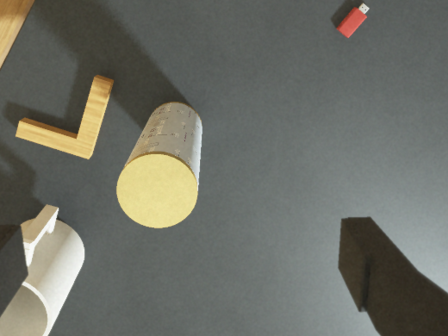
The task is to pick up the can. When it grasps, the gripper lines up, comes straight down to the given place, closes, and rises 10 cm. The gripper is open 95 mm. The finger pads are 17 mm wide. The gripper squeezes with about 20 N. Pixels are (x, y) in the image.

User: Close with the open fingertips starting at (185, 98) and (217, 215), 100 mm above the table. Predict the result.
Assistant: It slips out as the fingers close.
